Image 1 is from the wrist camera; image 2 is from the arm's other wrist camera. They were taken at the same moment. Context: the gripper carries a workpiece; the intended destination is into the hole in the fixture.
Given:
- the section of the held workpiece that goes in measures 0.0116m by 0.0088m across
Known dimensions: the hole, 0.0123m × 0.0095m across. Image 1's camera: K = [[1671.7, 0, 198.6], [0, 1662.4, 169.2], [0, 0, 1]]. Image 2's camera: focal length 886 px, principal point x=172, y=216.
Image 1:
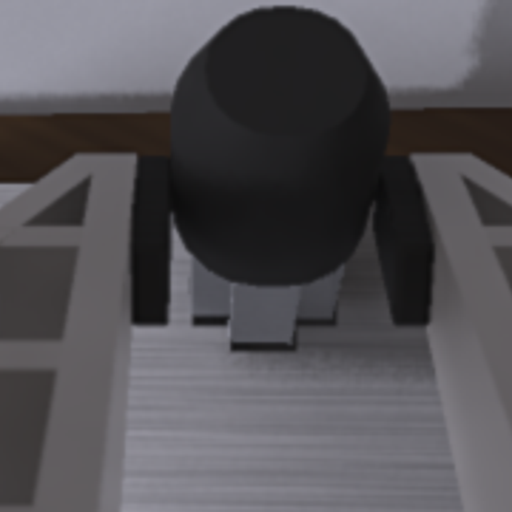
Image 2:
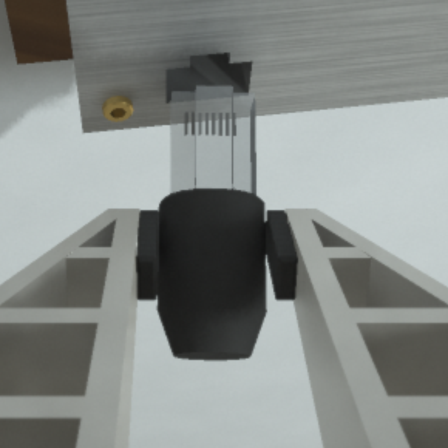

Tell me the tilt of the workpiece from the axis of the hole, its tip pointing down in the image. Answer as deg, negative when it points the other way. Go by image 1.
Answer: 18

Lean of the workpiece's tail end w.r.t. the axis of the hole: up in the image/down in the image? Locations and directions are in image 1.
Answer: up
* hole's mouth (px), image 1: x=263, y=283
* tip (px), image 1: x=260, y=280
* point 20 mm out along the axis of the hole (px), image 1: x=238, y=265
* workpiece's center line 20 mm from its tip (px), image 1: x=273, y=178
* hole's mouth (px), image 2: x=208, y=82
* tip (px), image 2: x=211, y=100
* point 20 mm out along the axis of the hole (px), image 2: x=231, y=195
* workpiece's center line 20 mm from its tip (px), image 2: x=211, y=236
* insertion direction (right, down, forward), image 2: [-0.13, -0.83, 0.54]
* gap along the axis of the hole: 3 mm
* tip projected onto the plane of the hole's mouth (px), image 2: x=208, y=82
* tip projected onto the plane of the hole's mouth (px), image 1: x=264, y=282
